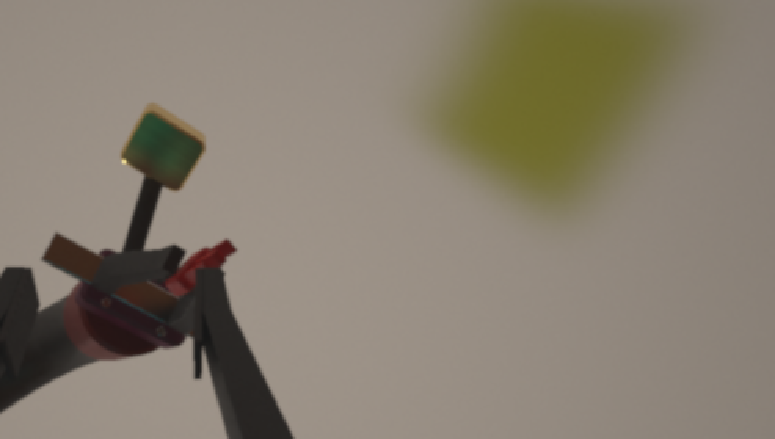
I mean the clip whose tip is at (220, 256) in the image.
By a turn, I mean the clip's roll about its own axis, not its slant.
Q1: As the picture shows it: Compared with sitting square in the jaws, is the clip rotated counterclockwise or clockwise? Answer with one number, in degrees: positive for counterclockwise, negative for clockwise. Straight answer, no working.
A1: -19

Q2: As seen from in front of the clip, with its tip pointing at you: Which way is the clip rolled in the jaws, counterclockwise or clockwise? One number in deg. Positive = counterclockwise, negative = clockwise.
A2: -19
